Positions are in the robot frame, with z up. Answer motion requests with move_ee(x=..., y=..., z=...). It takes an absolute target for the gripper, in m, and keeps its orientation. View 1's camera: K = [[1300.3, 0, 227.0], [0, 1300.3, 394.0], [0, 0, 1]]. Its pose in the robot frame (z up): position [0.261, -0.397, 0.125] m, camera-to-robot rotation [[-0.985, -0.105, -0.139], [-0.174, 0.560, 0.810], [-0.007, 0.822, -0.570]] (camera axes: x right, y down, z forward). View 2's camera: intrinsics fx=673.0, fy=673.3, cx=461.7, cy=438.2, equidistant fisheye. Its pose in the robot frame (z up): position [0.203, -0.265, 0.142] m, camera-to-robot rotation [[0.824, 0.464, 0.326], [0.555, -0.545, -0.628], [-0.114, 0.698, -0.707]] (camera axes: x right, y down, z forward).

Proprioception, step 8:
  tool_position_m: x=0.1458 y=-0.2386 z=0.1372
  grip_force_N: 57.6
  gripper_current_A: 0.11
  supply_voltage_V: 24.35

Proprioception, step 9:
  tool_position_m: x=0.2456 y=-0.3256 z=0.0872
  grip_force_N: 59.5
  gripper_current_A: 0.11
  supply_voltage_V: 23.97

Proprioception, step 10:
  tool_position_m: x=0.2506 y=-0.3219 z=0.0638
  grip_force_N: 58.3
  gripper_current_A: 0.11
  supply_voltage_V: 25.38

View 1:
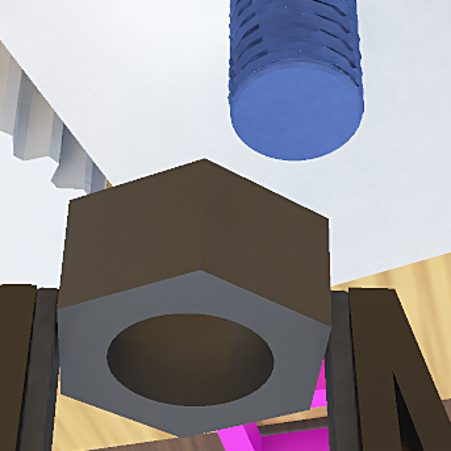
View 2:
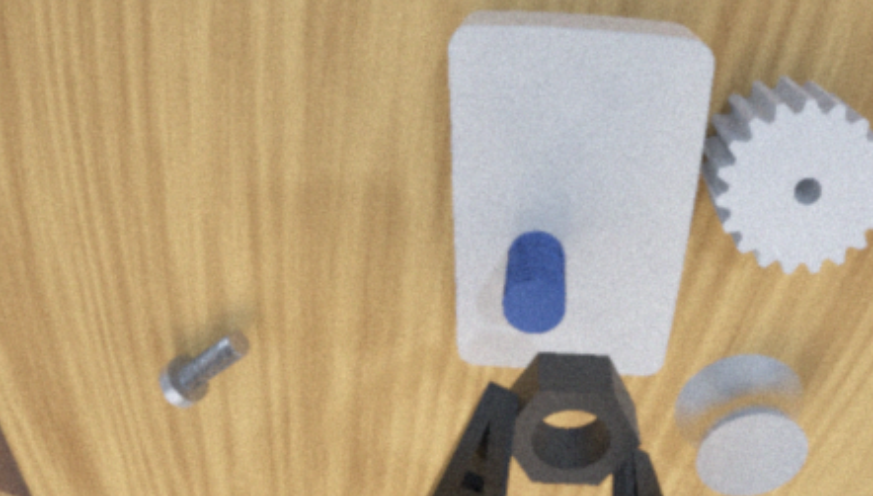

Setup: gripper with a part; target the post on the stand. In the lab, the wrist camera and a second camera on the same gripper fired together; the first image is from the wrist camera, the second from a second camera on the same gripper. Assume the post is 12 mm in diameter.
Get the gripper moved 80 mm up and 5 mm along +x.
move_ee(x=0.2556, y=-0.3219, z=0.1438)
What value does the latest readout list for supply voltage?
25.38 V
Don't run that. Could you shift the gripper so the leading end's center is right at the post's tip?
move_ee(x=0.2419, y=-0.3211, z=0.0461)
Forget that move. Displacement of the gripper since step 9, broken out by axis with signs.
x=0.0050 y=0.0037 z=-0.0234
